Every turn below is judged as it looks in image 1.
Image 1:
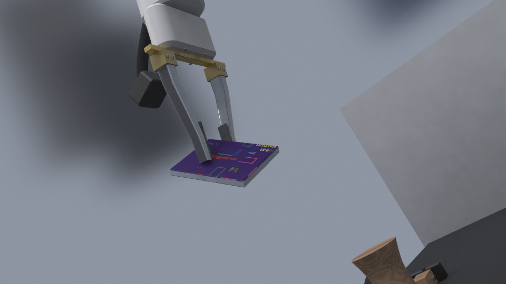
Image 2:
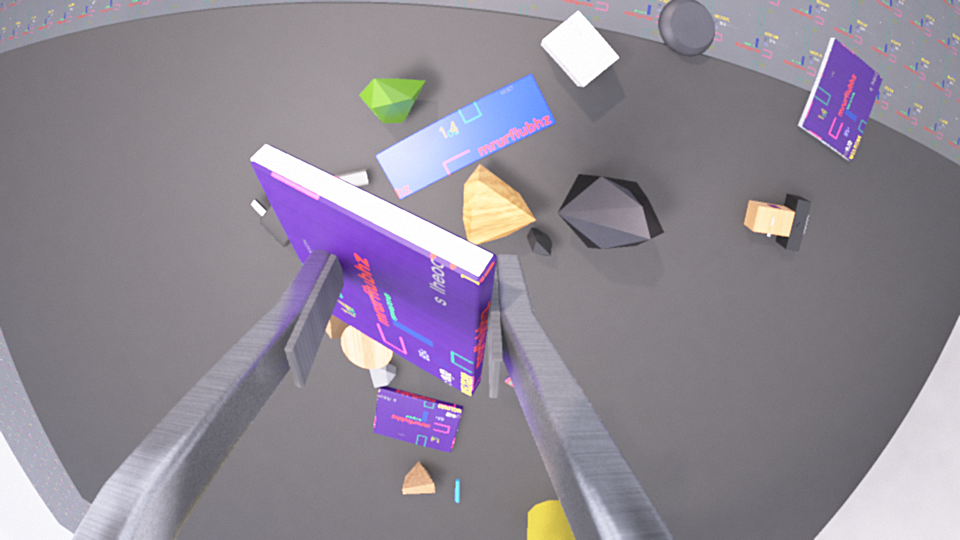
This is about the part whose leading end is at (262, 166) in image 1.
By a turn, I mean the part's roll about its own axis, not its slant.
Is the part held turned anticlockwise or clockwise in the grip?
anticlockwise
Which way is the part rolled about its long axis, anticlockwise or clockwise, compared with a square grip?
anticlockwise
